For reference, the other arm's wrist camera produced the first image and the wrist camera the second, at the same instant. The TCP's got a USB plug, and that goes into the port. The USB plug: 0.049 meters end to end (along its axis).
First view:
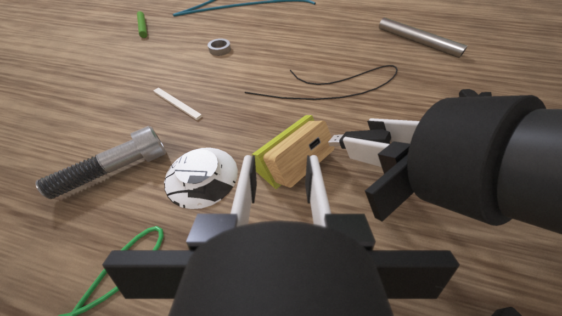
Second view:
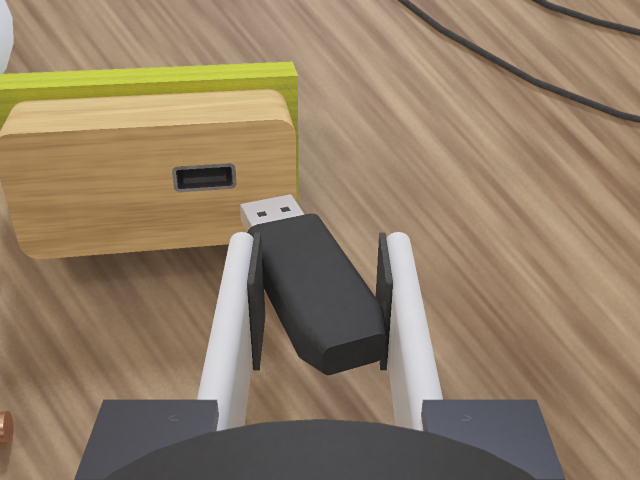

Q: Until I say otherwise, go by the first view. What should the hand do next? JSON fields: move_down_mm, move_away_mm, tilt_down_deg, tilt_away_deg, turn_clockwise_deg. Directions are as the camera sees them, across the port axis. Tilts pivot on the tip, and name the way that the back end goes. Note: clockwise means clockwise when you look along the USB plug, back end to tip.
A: {"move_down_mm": 4.1, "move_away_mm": -13.1, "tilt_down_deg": 6, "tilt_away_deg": -11, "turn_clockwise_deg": 1}
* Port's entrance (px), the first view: (314, 143)
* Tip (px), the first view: (331, 140)
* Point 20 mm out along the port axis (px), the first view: (331, 145)
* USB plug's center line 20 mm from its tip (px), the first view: (352, 139)
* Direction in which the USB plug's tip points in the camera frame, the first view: [-0.72, -0.02, 0.70]
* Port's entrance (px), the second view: (204, 177)
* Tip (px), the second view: (266, 207)
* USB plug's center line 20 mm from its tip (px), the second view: (296, 257)
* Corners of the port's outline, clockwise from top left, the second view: (175, 169), (231, 166), (232, 185), (177, 189)
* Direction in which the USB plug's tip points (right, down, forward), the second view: [-0.36, -0.54, 0.76]
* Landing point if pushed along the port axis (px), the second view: (262, 190)
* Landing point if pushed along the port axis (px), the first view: (325, 140)
